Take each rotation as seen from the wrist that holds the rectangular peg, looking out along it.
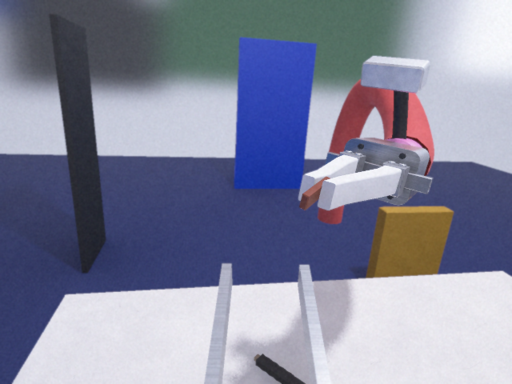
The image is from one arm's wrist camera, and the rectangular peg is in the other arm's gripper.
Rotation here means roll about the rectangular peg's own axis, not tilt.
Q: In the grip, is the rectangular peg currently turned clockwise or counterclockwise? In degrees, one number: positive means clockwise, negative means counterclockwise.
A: -7
